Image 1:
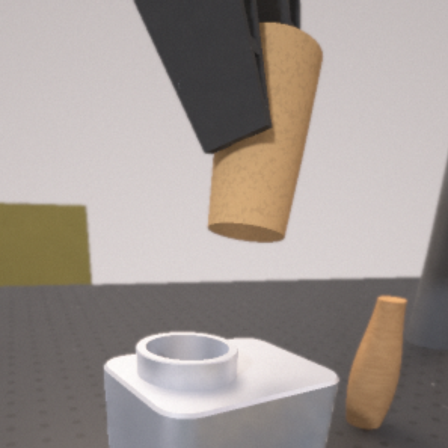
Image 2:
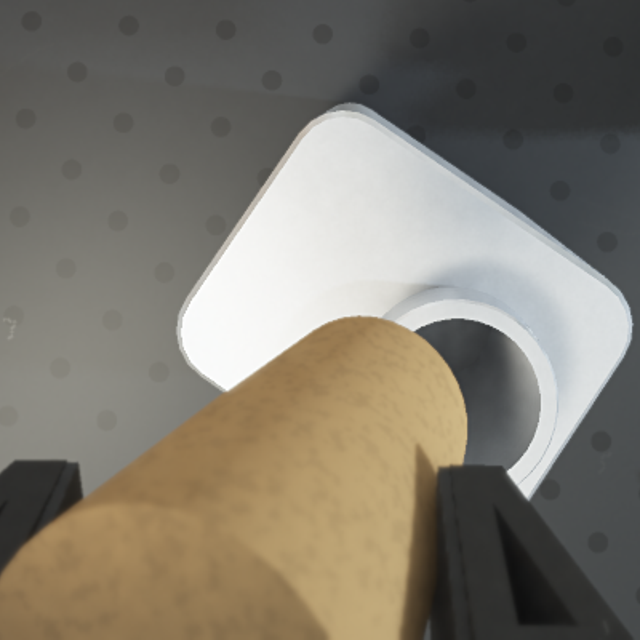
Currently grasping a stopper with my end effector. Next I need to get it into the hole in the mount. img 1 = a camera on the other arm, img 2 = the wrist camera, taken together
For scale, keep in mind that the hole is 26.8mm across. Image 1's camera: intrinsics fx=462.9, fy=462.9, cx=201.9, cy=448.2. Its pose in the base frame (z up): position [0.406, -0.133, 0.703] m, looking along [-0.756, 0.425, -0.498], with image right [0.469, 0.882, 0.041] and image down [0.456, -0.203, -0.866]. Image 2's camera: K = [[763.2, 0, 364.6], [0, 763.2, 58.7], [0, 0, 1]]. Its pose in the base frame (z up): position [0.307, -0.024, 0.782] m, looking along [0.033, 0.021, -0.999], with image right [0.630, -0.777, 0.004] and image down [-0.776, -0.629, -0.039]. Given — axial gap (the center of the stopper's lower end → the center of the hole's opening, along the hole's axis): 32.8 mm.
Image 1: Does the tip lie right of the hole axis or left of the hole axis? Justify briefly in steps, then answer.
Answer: Tip at (245, 233), hole at (187, 346)
Gap along the axis ≈ 32.8 mm
Pushed straight in, it lands at (237, 340)
Its miss has a component of 49.5 px right
Scale that way ≈ 3.05 px/mm
Offset = 49.5 / 3.05 = 16.2 mm
=> Right

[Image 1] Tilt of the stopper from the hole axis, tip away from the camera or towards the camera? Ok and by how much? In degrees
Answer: Towards, 16°

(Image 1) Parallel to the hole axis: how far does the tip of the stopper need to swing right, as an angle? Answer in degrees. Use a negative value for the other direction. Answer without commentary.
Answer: 5

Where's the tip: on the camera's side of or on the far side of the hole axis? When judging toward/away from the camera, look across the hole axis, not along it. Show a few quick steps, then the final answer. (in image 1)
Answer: Image 1: tip at (245, 233), hole at (187, 346)
Image 2: tip at (368, 415), hole at (457, 402)
Let g be the gap along the axis, d the offset away from image 1's camera, and s the offset to the right in image 1
s ≈ 16.2 mm
In image 1 it looks 33.9 mm out along the axis: 0.95 g + 0.3 d - 0.02 s = 33.9
In image 2 it looks -10.5 mm across the axis (right is positive): -1.0 d - 0.07 s = -10.5
Solving: g = 33.1 mm, d = 9.4 mm
=> Far side

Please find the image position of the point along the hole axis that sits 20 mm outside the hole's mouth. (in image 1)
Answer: (189, 281)

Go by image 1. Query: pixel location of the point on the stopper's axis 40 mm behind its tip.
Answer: (269, 80)

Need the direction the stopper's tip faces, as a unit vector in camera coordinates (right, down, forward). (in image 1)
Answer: [-0.14, 0.96, 0.24]

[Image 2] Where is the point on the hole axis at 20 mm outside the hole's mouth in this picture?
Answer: (476, 464)

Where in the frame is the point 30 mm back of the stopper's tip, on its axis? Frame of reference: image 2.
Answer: (264, 573)

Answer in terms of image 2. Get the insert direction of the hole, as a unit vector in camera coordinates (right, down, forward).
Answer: [0.00, 0.04, 1.00]

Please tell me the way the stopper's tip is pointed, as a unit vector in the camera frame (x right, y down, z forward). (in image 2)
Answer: [0.28, 0.02, 0.96]

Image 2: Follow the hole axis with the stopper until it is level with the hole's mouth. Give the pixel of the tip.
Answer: (366, 328)
